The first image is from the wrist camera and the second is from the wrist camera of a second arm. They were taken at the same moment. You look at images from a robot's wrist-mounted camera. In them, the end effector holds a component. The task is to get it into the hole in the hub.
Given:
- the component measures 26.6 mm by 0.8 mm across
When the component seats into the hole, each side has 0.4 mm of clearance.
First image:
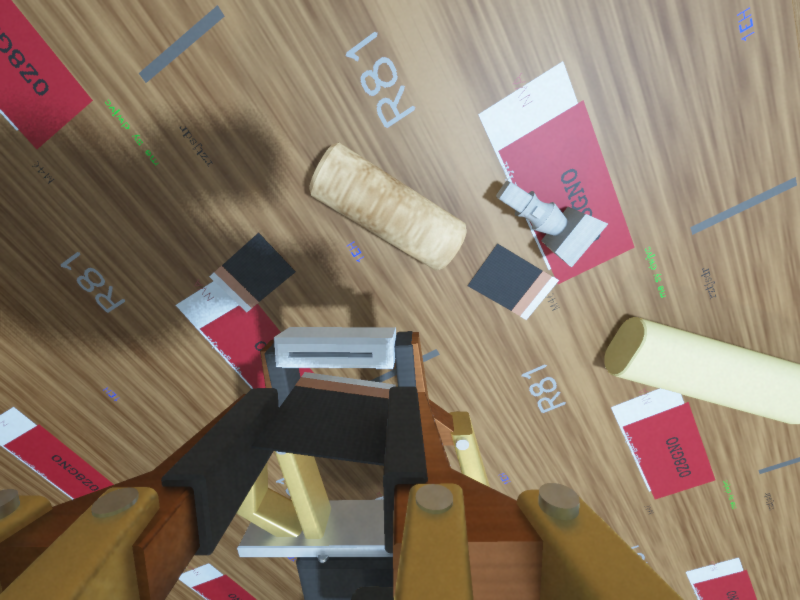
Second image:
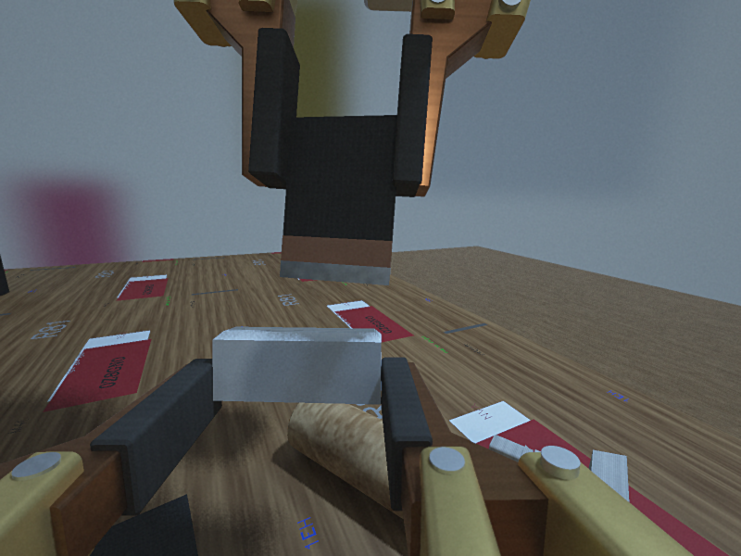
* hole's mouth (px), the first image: [330, 354]
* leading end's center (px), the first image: [350, 379]
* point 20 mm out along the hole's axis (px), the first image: [311, 377]
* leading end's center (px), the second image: [332, 281]
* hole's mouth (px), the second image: [298, 329]
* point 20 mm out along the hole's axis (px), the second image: [299, 248]
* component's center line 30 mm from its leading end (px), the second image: [342, 152]
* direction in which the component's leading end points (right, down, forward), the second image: [-0.07, 1.00, 0.01]
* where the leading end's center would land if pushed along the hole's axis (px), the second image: [332, 332]
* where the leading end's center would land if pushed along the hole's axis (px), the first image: [357, 365]
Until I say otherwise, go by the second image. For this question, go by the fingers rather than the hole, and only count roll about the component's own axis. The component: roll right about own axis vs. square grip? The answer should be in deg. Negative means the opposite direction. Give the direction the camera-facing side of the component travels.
-9
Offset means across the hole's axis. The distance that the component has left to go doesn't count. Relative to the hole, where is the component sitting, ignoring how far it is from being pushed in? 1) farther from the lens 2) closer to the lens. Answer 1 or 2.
2
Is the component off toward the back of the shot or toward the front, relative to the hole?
Toward the front
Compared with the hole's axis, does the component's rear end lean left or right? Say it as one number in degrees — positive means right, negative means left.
4
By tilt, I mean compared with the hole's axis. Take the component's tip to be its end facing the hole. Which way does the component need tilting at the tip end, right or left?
Right
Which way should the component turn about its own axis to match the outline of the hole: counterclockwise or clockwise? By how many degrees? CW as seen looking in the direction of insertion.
counterclockwise, 9 deg
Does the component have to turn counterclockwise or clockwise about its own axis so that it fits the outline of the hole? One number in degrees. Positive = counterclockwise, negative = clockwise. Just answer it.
9
